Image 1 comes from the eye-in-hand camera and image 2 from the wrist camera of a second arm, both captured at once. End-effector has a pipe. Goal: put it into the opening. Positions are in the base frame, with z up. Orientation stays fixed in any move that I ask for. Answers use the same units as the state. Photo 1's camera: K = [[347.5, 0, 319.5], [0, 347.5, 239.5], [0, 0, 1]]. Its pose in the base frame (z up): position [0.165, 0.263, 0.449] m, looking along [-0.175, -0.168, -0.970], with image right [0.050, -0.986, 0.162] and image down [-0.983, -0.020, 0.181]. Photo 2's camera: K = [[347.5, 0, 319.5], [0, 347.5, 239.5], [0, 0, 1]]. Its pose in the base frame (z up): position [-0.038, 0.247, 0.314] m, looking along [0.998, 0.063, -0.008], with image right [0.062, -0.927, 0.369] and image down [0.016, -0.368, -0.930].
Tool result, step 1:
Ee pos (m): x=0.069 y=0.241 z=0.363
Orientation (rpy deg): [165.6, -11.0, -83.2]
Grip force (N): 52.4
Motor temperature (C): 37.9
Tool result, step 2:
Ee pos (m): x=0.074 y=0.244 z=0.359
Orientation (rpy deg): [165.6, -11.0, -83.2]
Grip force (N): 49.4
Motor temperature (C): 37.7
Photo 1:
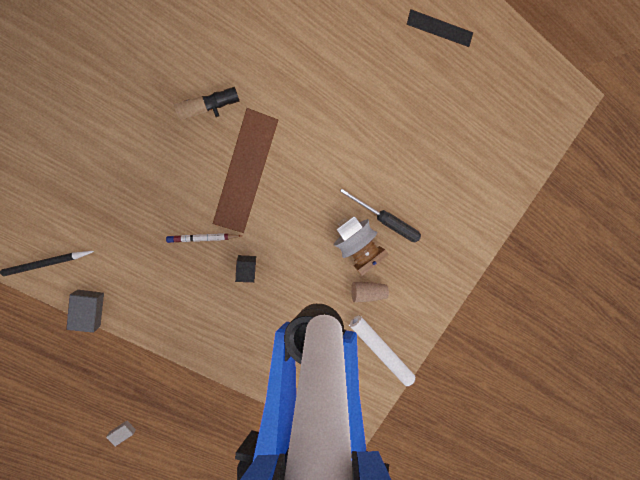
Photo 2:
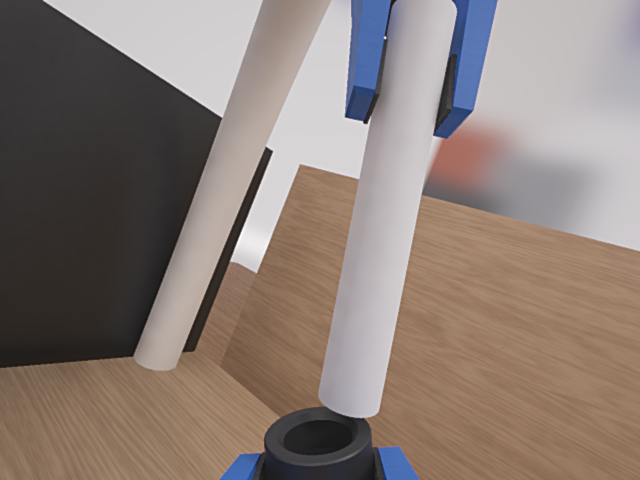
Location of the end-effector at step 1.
x=0.069 y=0.241 z=0.363

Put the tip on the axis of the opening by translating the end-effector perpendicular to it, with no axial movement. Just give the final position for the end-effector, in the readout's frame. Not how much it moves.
x=0.064 y=0.253 z=0.355

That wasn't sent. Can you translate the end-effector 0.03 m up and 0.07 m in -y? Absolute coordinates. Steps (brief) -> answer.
Now at x=0.074 y=0.244 z=0.359
Move by x=0.000 y=-0.070 z=0.030
x: 0.074 + 0.000 = 0.074
y: 0.244 - 0.070 = 0.174
z: 0.359 + 0.030 = 0.389
Final answer: x=0.074 y=0.174 z=0.389
